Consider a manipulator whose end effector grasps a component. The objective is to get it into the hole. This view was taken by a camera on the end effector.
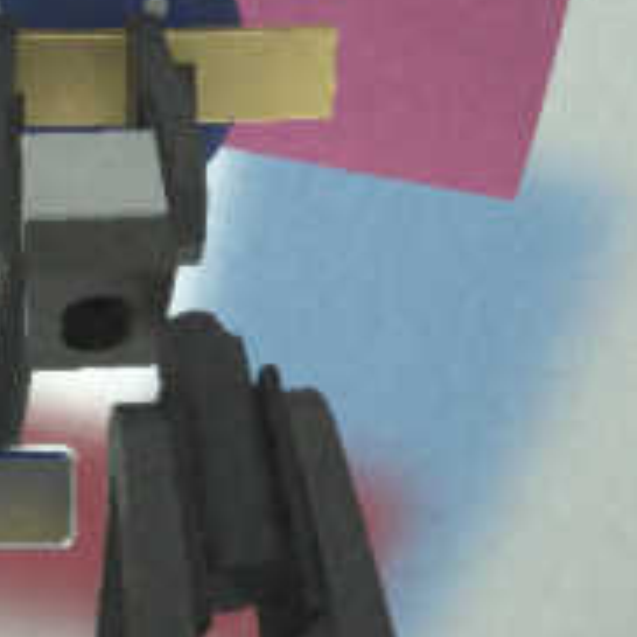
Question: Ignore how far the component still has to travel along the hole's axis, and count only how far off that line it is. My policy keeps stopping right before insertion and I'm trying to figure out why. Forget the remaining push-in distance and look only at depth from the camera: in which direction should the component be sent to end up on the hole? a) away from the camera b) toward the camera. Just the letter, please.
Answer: b

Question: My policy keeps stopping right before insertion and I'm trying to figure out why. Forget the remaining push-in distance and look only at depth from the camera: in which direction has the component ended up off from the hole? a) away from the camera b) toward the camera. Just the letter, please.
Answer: a

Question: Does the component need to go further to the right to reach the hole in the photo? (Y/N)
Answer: N

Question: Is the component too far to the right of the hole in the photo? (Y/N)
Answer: Y

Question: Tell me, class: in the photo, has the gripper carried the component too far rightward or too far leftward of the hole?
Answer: It has carried it too far rightward.
